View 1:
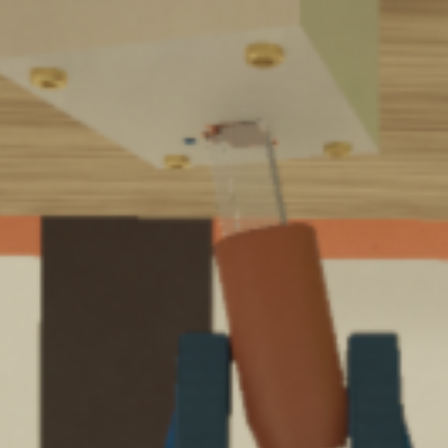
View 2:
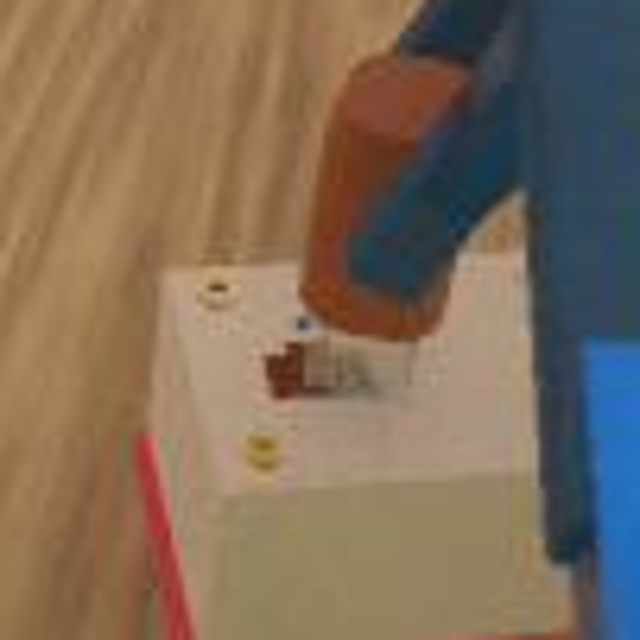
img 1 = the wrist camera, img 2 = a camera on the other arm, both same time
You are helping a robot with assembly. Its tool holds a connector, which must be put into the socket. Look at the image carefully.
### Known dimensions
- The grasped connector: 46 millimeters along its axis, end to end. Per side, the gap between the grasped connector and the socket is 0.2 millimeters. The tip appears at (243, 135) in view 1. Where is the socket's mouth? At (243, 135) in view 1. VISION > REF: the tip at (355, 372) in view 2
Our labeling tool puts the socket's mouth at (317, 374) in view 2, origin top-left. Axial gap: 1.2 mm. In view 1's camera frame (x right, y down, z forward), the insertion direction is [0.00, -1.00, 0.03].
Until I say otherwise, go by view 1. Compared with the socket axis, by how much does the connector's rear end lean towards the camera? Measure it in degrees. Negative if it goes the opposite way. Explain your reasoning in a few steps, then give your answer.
If it were straight, the connector would be seen about 74° from end-on
It's seen about 73° from end-on
Its rear end leans 74 - 73 = 1° closer to the camera, so its tip points farther from the camera
So: 1
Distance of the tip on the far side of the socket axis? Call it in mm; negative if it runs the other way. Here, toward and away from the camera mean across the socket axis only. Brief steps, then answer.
View 1: tip at (243, 135), socket at (243, 135)
View 2: tip at (355, 372), socket at (317, 374)
Let g be the gap along the axis, d the offset away from view 1's camera, and s the offset to the right in view 1
s ≈ 0.0 mm
In view 1 it looks 0.0 mm out along the axis: 0.96 g + 0.28 d = 0.0
In view 2 it looks 4.3 mm across the axis (right is positive): -1.0 d + 0.01 s = 4.3
Solving: g = 1.3 mm, d = -4.3 mm
So: -4.3
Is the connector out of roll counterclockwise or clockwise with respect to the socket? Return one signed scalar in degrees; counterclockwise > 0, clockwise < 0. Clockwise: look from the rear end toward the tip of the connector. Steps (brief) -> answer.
Across its tip, its midline runs from (213, 140) to (274, 130)
Matched to the socket, that would run from (215, 143) to (273, 127)
So it's rolled about 18° clockwise
So: -18
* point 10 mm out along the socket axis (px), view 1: (243, 202)
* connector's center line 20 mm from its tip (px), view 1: (270, 272)
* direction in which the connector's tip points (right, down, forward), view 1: [-0.19, -0.98, 0.04]
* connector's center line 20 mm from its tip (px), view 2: (378, 261)
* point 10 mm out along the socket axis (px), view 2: (327, 308)
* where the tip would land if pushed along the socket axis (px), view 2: (354, 380)
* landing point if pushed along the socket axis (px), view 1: (243, 126)
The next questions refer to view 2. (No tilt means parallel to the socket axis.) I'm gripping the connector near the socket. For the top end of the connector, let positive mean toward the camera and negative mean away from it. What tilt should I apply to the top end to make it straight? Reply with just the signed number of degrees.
-11
